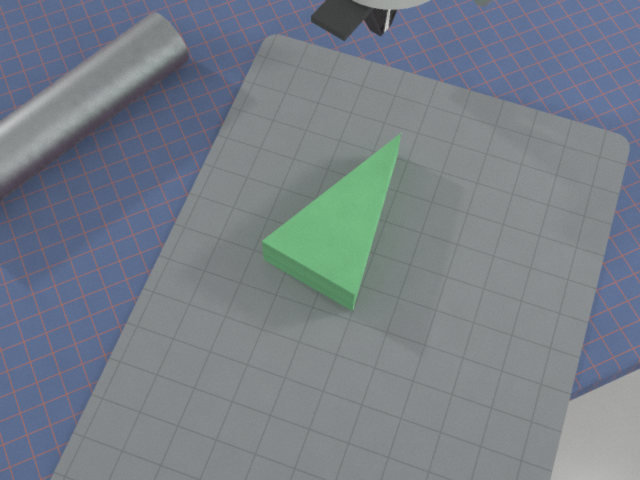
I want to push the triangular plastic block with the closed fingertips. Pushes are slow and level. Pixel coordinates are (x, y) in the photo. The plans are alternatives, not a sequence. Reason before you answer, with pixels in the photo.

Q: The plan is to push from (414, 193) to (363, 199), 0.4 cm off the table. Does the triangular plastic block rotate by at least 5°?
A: Center of mass: (339, 230)
Looking along the push, its line passes 2.3 cm right of the center of mass.
Pushing on the right turns it counterclockwise.
Answer: Yes

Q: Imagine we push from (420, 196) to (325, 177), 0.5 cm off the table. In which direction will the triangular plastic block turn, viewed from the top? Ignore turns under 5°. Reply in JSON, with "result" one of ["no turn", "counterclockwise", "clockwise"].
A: Center of mass: (339, 230)
Looking along the push, its line passes 3.8 cm right of the center of mass.
Pushing on the right turns it counterclockwise.
Answer: {"result": "counterclockwise"}

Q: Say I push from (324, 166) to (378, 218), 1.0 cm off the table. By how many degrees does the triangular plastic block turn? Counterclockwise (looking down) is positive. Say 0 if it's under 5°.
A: Center of mass: (339, 230)
Looking along the push, its line passes 2.4 cm left of the center of mass.
Pushing on the left turns it clockwise.
Answer: -35

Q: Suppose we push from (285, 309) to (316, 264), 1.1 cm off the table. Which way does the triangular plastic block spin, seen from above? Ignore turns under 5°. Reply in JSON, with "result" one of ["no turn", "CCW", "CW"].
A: Center of mass: (339, 230)
The line of the push goes through the center of mass.
That leaves almost no lever to turn it.
Answer: {"result": "no turn"}

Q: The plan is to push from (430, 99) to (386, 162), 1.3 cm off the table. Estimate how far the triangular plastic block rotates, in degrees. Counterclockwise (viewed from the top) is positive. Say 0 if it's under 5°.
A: Center of mass: (339, 230)
The line of the push goes through the center of mass.
That leaves almost no lever to turn it.
Answer: 0

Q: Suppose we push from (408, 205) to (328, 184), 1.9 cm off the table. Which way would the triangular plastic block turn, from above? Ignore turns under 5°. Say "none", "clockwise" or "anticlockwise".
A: Center of mass: (339, 230)
Looking along the push, its line passes 2.5 cm right of the center of mass.
Pushing on the right turns it counterclockwise.
Answer: anticlockwise
